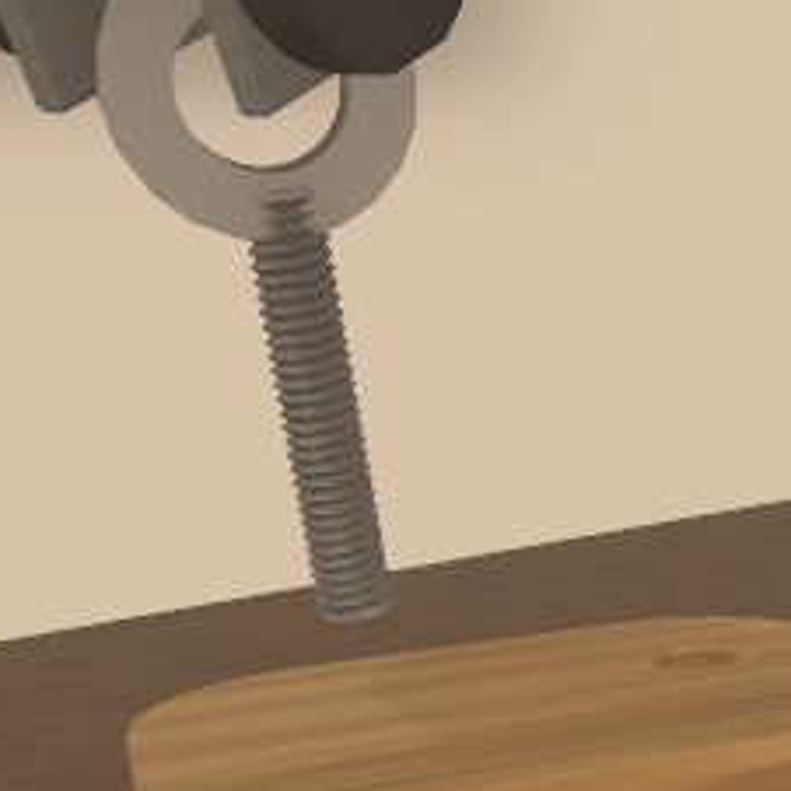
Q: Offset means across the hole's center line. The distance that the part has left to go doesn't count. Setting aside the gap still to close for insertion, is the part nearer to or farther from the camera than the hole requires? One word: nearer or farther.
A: farther
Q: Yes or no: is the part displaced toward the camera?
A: No
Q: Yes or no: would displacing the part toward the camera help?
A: Yes
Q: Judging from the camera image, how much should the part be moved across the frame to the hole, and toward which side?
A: 25 mm toward the right
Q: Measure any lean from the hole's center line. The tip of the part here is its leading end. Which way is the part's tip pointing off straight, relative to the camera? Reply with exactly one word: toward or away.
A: away
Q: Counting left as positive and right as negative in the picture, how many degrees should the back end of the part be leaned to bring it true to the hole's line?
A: -2°
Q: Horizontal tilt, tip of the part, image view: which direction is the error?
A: Right
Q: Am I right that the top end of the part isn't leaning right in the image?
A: Yes
